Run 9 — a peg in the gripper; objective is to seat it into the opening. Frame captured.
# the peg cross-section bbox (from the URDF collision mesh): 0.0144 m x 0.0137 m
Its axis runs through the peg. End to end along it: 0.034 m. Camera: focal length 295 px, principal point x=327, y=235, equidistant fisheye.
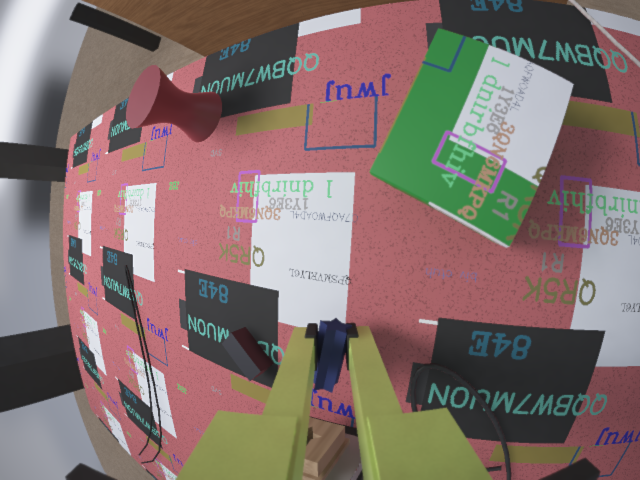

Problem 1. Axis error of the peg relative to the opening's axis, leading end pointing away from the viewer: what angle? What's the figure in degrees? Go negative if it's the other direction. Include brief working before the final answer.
If it were straight, the peg would be seen about 60° from end-on
It's seen about 50° from end-on
Its back end leans 60 - 50 = 10° toward the viewer, so its leading end points away from the viewer
Answer: 10

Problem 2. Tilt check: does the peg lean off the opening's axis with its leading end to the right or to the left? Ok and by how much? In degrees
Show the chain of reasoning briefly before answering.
Leading end at x=323, y=383
30 mm back along its center line: x=334, y=333
If it were straight, that would be at x=322, y=327
The difference has a component of 11.3 px to the right
At about 2.21 px/mm, that's 11.3 / 2.21 = 5.1 mm
Its back end leans asin(5.1 / 30) = 10° that way, so its leading end points to the left
Answer: 10 degrees left

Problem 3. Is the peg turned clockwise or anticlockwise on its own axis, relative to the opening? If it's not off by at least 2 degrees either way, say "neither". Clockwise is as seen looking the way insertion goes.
anticlockwise

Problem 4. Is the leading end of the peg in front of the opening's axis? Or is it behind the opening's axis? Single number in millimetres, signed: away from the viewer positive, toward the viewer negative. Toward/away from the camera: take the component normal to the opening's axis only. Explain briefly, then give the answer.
Leading end at x=323, y=383, opening at x=304, y=435
Gap along the axis ≈ 19.1 mm
Pushed straight in, it lands at x=324, y=414
Its miss has a component of 20.3 px away from the viewer
Scale that way ≈ 1.18 px/mm
Offset = 20.3 / 1.18 = 17.2 mm
Answer: 17.2
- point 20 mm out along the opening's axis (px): x=302, y=401
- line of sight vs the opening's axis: 50 degrees
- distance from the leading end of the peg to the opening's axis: 20.0 mm
